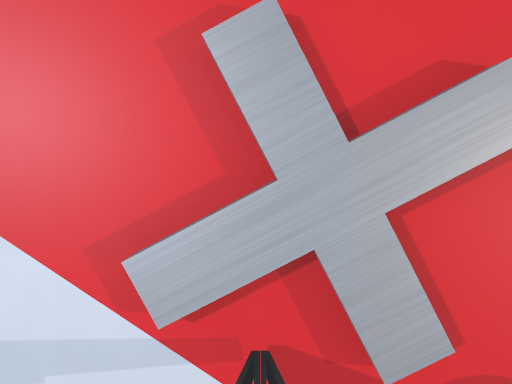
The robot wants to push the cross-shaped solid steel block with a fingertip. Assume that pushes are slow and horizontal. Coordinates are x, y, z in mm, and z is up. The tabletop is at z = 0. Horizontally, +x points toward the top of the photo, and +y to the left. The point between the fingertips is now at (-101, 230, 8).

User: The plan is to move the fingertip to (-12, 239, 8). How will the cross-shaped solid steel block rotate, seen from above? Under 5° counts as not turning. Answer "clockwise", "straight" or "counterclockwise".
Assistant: clockwise

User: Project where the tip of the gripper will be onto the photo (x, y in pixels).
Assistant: (235, 138)

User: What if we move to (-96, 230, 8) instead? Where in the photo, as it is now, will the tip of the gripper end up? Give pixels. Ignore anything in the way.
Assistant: (260, 348)
